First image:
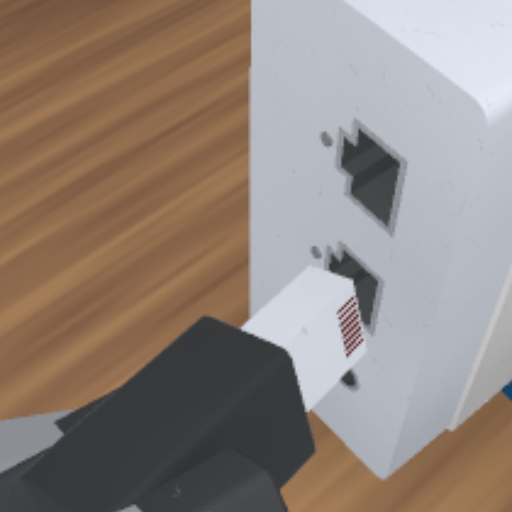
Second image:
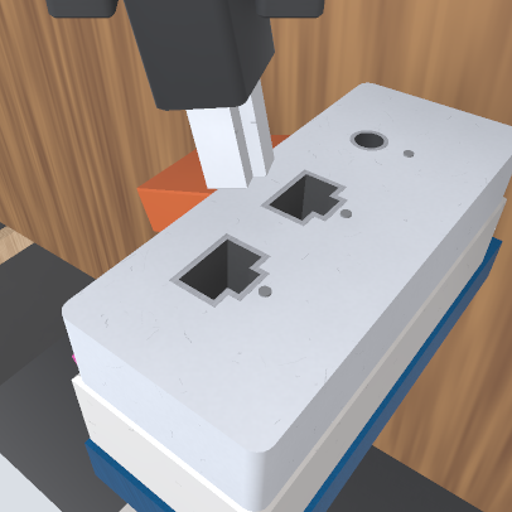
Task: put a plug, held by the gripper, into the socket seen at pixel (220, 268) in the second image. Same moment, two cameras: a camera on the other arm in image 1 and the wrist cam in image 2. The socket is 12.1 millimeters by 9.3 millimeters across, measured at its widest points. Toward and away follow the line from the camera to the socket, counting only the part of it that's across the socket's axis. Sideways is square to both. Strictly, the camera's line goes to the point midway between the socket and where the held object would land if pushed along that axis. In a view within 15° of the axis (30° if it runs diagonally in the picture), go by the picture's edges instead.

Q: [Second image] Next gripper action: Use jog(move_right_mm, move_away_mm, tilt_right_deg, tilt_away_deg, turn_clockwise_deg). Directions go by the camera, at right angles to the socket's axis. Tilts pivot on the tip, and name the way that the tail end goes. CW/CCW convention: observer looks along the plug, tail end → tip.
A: jog(-2.9, -13.1, 11, -3, 21)
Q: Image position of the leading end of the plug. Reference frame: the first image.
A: (340,307)
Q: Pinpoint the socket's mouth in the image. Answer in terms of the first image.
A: (374,179)
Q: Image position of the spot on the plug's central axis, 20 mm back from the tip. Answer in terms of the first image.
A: (233,410)
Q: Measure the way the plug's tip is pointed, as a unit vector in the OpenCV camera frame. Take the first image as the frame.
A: [0.60, -0.50, 0.63]
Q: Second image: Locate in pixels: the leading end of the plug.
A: (238,168)
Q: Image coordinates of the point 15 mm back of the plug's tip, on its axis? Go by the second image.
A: (218,81)
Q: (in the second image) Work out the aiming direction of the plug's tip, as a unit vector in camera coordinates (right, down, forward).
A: [0.22, 0.74, 0.63]
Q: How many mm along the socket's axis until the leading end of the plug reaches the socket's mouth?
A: 9.7 mm
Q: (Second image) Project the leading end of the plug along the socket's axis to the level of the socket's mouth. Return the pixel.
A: (238,215)
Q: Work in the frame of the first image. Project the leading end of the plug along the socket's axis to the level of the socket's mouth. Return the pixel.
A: (395,267)
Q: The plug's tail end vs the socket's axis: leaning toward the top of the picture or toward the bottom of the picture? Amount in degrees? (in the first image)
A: 7° down
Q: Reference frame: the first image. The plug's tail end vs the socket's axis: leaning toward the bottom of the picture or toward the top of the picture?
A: down
